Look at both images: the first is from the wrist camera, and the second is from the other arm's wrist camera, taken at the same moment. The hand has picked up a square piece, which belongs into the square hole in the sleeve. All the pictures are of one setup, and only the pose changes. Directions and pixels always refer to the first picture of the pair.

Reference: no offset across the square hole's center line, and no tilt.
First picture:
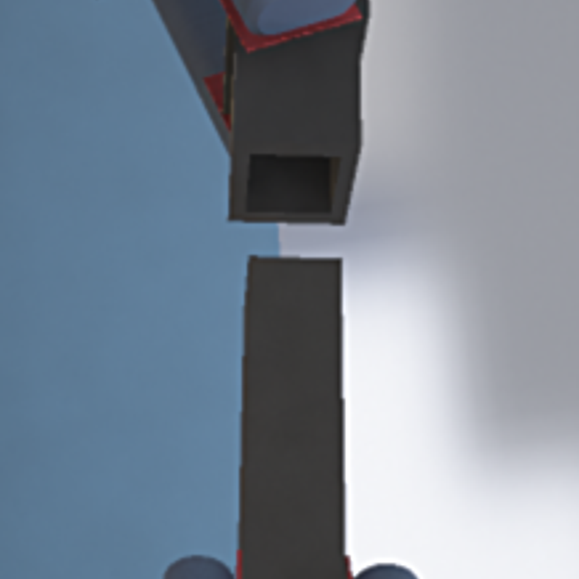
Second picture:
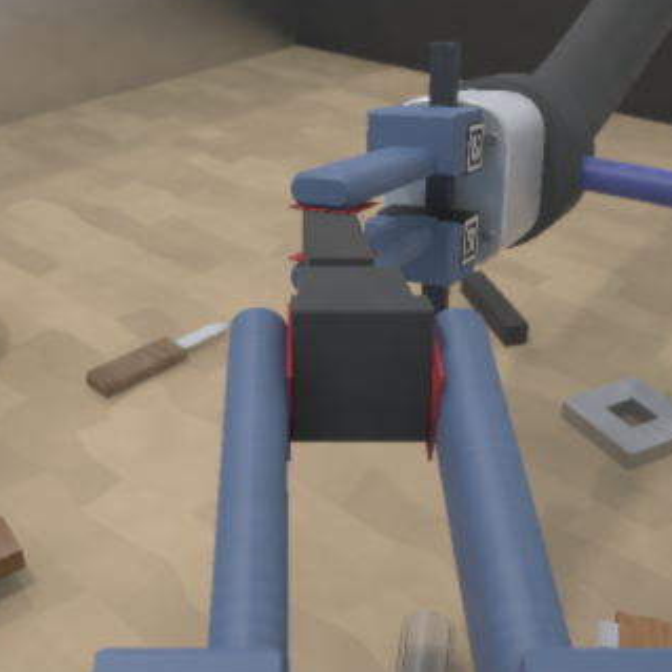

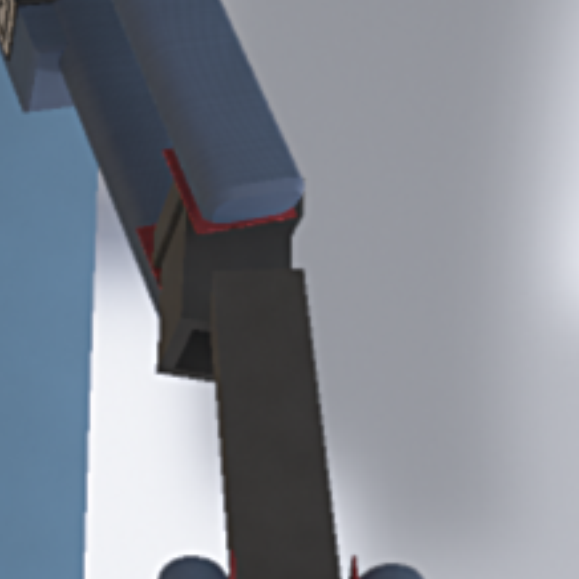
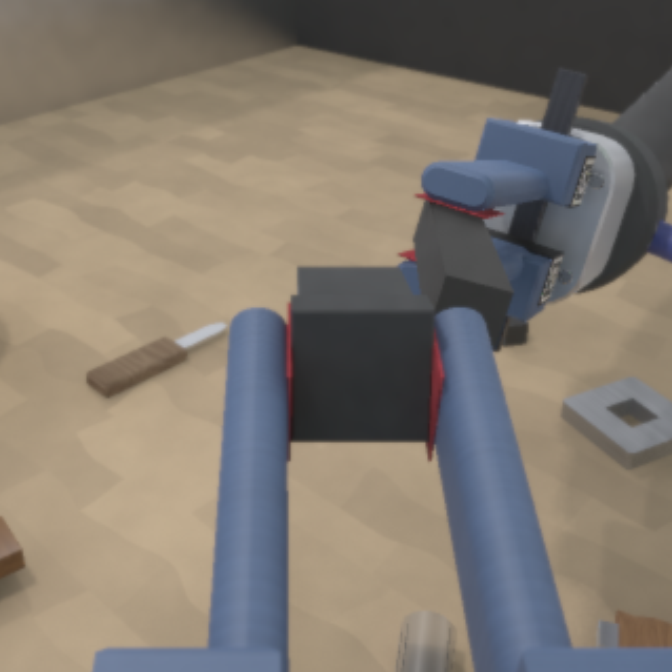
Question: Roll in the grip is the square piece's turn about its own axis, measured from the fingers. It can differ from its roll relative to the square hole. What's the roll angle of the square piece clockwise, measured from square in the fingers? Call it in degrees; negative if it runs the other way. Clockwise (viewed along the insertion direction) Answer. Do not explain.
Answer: -0.2
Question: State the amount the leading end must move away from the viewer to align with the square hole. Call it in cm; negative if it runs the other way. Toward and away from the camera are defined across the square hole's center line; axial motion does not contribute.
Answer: +2.4
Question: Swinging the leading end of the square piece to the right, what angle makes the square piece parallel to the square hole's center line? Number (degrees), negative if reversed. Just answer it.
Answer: +5.2
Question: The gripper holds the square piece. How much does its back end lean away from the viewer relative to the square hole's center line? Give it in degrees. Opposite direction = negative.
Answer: -4.4
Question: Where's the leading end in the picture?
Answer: (255, 298)
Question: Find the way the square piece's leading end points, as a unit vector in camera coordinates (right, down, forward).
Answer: [-0.04, -0.88, 0.47]
